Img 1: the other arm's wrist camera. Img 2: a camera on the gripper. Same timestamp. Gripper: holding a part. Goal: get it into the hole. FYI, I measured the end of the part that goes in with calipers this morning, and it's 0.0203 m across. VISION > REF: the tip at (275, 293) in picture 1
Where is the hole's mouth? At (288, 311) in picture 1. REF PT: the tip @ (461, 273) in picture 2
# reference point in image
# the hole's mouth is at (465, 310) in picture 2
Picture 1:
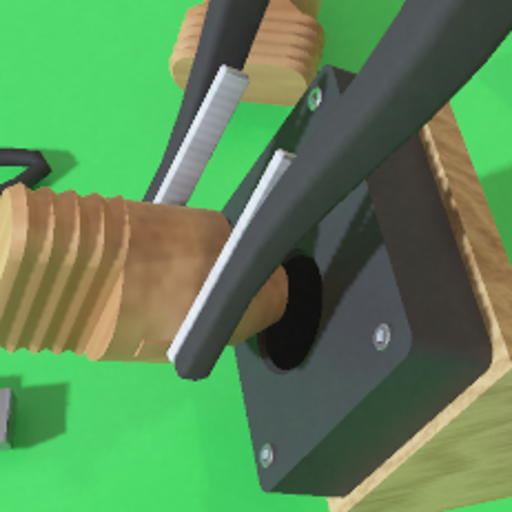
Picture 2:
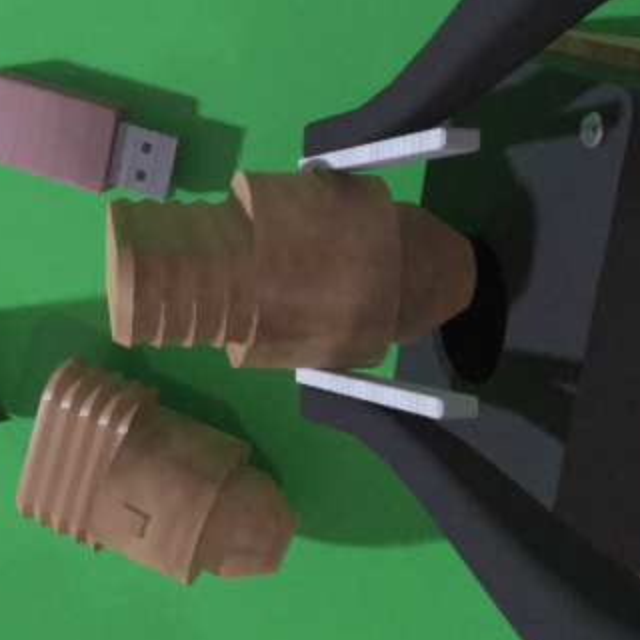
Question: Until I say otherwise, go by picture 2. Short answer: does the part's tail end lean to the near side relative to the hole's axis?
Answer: no
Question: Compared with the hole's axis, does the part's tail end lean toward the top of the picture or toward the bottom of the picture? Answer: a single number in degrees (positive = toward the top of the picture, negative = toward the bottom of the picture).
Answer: 0
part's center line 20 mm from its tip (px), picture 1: (170, 284)
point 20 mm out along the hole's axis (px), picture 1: (186, 293)
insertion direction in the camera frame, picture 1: [0.82, 0.15, 0.55]
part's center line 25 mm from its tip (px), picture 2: (291, 269)
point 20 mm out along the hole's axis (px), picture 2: (335, 309)
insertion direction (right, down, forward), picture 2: [0.97, 0.02, 0.26]
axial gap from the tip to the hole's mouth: 0.8 mm
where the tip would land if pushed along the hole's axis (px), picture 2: (466, 273)
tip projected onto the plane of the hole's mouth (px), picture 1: (278, 293)
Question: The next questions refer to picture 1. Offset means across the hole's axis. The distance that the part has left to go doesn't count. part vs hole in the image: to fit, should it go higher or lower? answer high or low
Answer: low
